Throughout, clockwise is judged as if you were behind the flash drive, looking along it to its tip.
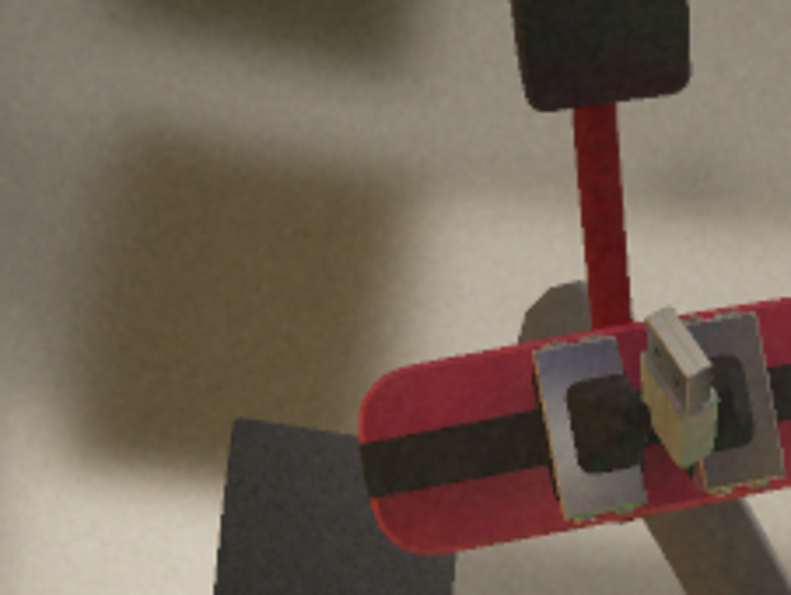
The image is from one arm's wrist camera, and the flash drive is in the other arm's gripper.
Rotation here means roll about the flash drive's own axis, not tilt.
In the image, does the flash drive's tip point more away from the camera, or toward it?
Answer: toward

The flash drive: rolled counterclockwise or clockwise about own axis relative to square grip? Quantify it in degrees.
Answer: 18 degrees clockwise
